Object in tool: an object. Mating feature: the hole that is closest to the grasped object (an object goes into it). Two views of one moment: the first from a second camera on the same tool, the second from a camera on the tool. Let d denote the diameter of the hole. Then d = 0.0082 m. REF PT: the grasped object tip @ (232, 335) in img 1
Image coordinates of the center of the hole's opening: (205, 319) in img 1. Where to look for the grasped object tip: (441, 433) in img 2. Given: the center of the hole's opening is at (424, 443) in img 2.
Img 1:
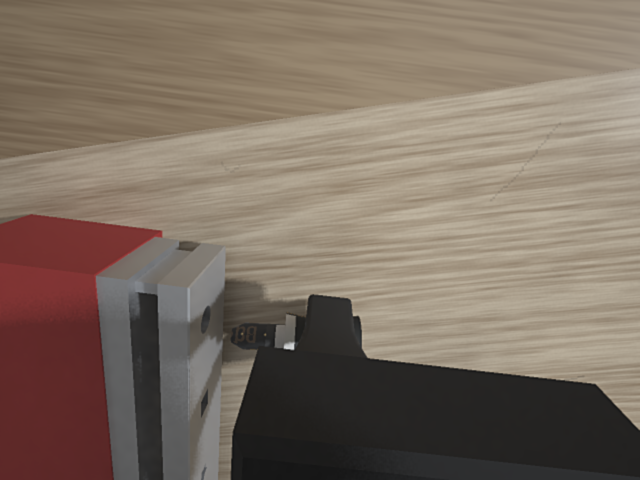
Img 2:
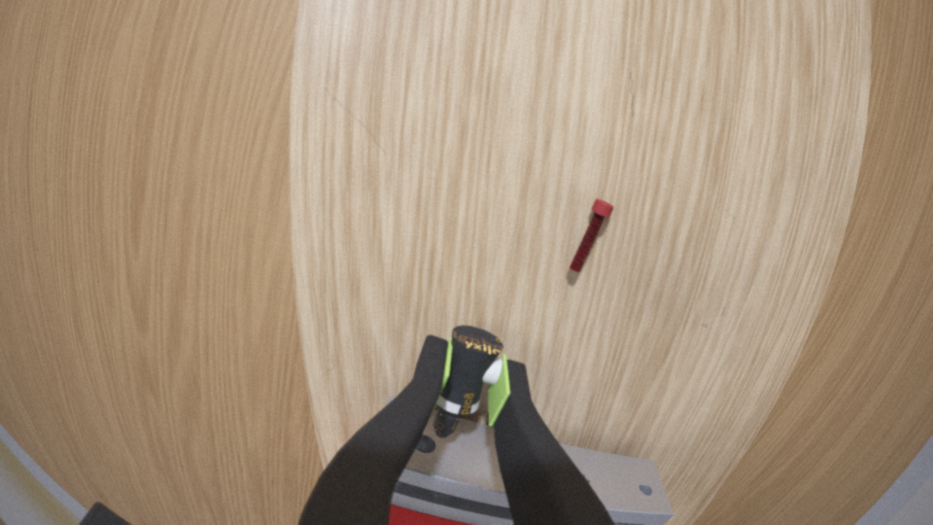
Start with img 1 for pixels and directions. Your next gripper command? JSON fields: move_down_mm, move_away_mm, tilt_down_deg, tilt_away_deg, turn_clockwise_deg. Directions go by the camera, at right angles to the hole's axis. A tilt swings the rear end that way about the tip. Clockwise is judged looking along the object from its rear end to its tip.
{"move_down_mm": -3.5, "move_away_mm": -1.3, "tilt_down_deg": 5, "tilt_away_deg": -3, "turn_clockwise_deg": 0}
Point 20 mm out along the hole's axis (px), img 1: (273, 328)
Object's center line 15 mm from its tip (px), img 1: (283, 337)
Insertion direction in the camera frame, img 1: [-0.99, -0.12, 0.02]
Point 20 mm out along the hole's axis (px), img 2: (442, 404)
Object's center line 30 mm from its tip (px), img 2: (470, 359)
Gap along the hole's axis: 8 mm
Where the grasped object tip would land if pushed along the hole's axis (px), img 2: (434, 448)
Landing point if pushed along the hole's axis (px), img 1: (204, 331)
